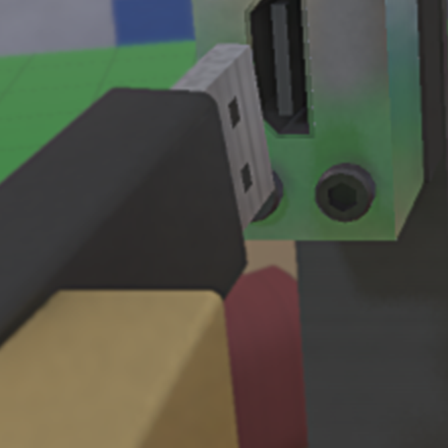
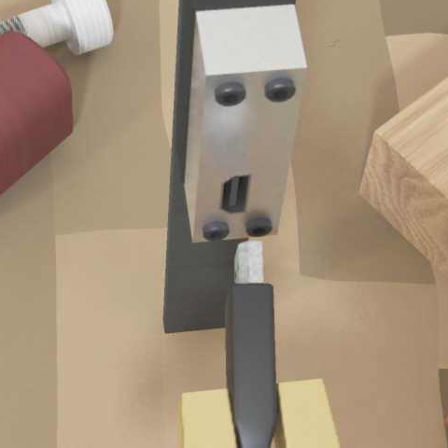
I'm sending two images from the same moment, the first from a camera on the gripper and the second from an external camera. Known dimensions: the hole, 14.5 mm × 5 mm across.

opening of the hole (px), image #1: (279, 63)
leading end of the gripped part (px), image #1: (238, 116)
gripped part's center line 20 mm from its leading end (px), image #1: (96, 276)
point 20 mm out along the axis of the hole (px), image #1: (190, 139)
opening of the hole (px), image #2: (234, 194)
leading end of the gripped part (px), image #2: (247, 250)
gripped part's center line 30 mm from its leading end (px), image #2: (251, 398)
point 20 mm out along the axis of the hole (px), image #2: (248, 281)
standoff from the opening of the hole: 1.28 cm
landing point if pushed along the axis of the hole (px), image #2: (238, 196)
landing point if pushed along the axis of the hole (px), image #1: (288, 70)
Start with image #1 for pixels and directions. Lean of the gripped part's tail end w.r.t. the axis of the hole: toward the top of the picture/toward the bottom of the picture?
down
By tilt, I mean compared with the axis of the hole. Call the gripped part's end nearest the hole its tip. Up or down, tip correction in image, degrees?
Down 11°
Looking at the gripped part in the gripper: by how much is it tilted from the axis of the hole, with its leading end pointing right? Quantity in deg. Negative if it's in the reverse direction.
+6
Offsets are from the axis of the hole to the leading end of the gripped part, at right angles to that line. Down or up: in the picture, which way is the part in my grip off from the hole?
down
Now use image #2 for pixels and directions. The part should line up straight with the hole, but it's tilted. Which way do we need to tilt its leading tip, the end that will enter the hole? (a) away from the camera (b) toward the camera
a
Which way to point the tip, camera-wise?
Away from the camera.
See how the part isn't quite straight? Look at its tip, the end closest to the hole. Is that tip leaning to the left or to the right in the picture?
Right
